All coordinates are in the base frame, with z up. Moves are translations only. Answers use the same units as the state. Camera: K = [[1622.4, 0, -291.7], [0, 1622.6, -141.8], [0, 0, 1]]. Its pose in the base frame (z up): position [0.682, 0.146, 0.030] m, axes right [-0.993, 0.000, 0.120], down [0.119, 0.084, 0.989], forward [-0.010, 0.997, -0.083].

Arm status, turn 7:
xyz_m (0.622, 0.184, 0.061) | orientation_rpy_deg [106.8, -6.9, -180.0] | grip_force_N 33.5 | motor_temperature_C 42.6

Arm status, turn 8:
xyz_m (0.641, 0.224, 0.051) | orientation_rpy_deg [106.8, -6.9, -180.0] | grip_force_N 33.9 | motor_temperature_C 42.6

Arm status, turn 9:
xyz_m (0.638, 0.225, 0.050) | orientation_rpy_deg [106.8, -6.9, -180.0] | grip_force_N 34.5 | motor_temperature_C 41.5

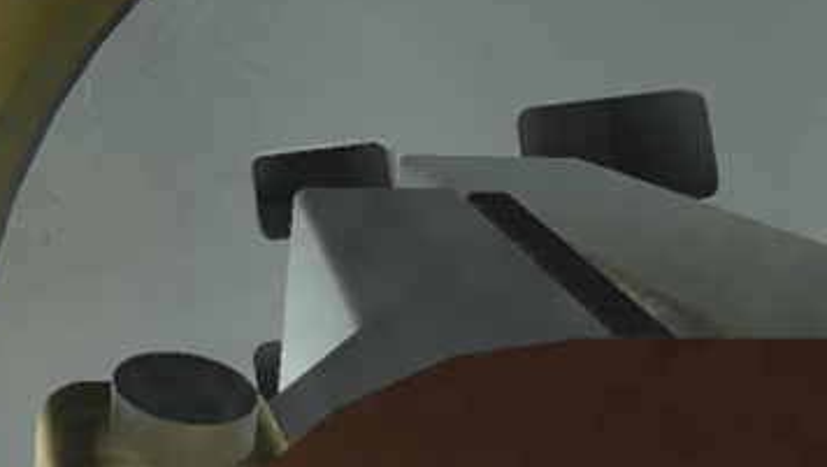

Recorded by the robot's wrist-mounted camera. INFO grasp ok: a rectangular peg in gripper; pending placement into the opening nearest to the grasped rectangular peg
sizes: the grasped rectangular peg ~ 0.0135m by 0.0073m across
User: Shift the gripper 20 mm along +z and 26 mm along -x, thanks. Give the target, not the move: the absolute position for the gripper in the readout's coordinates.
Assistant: (0.612, 0.225, 0.070)

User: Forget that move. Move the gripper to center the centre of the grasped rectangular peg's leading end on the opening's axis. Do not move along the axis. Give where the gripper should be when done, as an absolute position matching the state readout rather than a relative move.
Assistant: (0.635, 0.225, 0.054)

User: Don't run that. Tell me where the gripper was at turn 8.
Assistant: (0.641, 0.224, 0.051)
